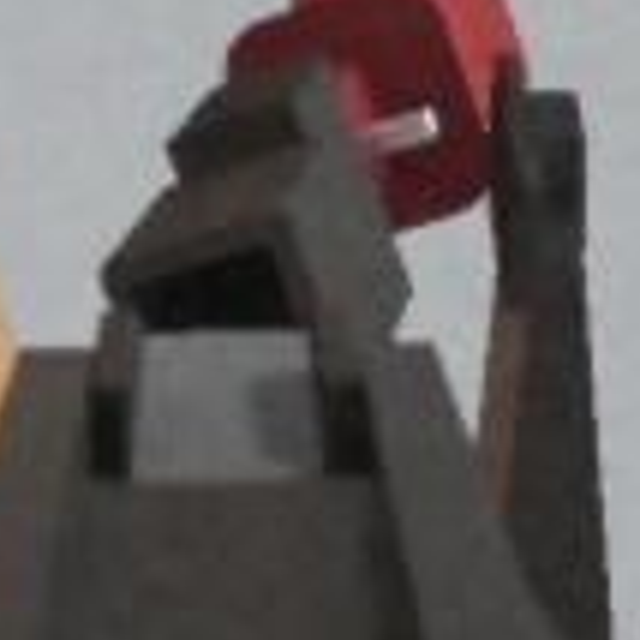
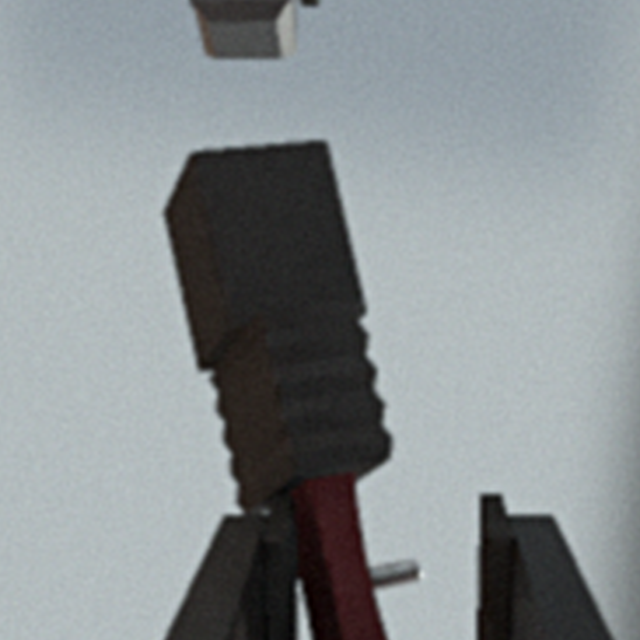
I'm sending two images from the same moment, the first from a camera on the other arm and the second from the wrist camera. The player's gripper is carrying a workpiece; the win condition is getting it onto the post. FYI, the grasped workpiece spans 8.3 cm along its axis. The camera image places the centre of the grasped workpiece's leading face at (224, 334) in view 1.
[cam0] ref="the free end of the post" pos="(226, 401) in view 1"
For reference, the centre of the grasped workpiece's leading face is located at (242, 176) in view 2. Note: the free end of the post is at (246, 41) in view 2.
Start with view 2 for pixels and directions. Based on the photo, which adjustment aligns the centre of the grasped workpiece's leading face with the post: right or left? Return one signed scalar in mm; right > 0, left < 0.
0.1
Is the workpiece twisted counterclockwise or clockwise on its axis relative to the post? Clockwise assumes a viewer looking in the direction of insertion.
Clockwise
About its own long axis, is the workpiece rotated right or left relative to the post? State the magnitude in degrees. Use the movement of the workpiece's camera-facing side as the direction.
Right, 20°
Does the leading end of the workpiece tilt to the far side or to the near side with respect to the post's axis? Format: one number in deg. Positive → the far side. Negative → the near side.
-3
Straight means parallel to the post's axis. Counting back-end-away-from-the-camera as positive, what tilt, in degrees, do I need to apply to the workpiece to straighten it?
-3 degrees
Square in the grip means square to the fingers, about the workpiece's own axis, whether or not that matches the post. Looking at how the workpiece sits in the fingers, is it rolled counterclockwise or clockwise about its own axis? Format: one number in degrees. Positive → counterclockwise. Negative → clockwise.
-21
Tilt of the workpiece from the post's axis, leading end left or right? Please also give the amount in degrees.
Left, 13°
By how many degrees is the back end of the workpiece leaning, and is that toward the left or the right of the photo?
13°, toward the right.
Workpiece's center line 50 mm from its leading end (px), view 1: (351, 128)
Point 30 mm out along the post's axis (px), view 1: (224, 272)
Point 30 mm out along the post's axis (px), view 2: (240, 321)
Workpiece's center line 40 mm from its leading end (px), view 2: (330, 561)
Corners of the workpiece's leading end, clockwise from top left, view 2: (188, 149), (331, 137), (289, 200), (160, 212)
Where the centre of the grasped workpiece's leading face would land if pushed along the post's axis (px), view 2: (245, 40)
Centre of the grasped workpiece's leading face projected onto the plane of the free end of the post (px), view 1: (225, 403)
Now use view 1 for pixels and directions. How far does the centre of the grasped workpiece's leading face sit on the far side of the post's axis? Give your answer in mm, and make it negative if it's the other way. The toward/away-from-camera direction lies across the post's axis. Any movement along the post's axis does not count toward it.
0.1
